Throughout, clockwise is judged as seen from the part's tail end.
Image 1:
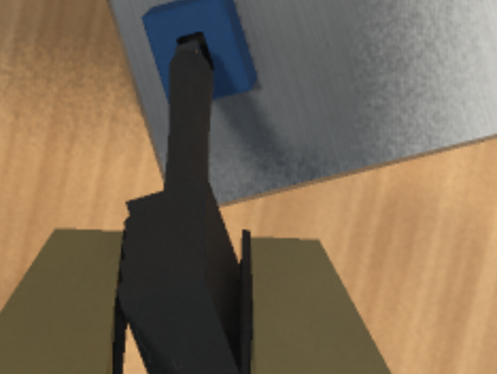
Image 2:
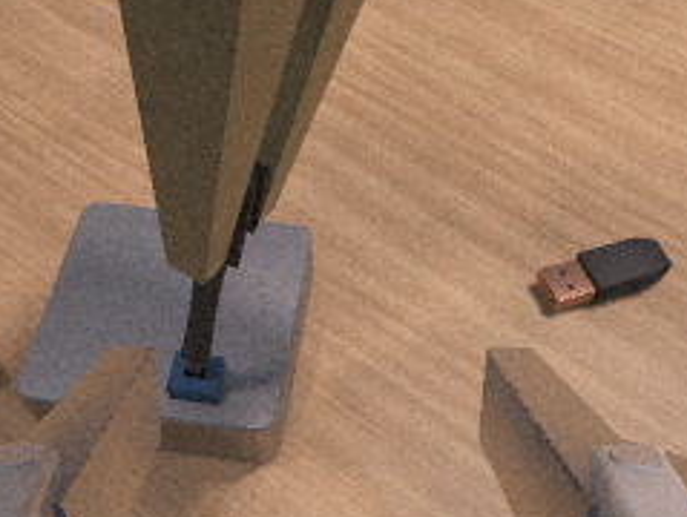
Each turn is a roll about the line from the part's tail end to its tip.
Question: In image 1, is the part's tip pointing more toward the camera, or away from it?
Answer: away
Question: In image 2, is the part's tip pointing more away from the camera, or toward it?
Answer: away
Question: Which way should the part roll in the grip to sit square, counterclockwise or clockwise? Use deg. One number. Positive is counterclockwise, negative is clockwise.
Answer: -21
